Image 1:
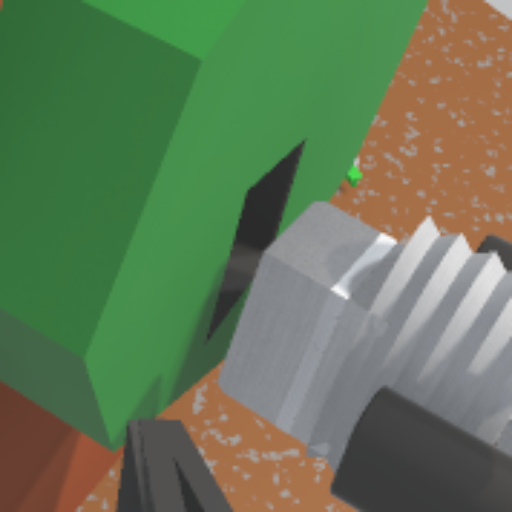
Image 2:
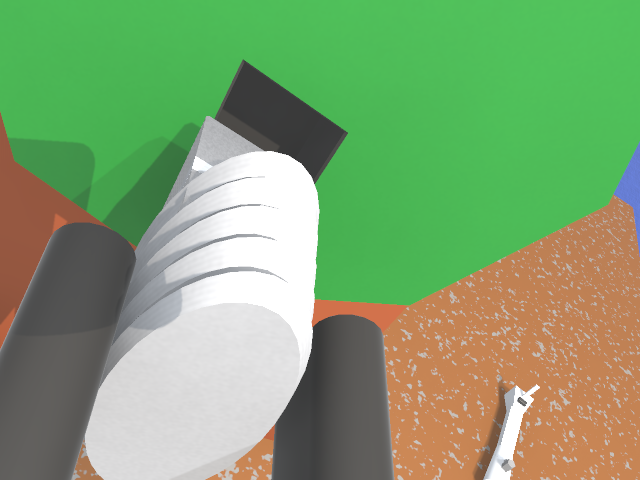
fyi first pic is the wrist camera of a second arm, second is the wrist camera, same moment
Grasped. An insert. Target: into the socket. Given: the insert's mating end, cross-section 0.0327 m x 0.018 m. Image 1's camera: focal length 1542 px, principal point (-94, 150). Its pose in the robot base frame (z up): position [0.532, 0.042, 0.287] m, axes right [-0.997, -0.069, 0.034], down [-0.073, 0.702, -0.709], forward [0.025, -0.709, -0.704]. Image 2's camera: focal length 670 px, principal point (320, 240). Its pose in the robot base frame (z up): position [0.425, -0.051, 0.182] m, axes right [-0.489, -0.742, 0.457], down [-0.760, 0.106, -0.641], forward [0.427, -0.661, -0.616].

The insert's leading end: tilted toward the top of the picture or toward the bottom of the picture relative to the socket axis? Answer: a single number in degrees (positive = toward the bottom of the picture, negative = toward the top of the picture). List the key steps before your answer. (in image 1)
Leading end at (267, 286)
30 mm back along its center line: (451, 395)
If it were straight, that would be at (454, 390)
The difference has a component of 6.2 px toward the bottom of the picture
At about 7.04 px/mm, that's 6.2 / 7.04 = 0.9 mm
Its rear end leans asin(0.9 / 30) = 2° that way, so its leading end points toward the top of the picture
=> -2
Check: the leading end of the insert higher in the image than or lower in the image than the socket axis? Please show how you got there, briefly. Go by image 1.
Leading end at (267, 286), socket at (257, 234)
Gap along the axis ≈ 4.6 mm
Pushed straight in, it lands at (240, 271)
Its miss has a component of 39.9 px toward the bottom of the picture
Scale that way ≈ 6.66 px/mm
Offset = 39.9 / 6.66 = 6.0 mm
=> lower
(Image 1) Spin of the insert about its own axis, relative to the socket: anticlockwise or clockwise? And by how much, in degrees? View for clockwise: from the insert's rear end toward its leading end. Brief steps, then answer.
Across its leading end, its midline runs from (239, 320) to (295, 253)
Matched to the socket, that would run from (239, 320) to (295, 253)
So it's rolled about 0°
=> 0 deg
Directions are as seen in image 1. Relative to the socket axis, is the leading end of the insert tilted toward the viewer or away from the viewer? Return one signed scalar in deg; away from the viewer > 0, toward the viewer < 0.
-1
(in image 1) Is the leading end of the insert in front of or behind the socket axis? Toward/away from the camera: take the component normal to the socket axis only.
behind
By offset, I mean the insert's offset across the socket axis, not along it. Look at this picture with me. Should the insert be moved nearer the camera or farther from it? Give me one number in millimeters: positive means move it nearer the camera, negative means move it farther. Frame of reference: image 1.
+2.7 mm
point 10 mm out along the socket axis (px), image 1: (317, 267)
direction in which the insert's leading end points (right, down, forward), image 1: [-0.78, -0.49, 0.40]
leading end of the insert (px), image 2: (224, 207)
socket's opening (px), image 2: (257, 169)
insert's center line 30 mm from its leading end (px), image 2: (193, 362)
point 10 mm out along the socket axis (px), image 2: (251, 209)
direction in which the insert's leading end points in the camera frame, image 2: [0.04, -0.71, 0.70]
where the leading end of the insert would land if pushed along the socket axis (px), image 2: (228, 189)
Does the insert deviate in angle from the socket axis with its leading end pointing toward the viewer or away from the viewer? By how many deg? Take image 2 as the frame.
toward, 2 deg
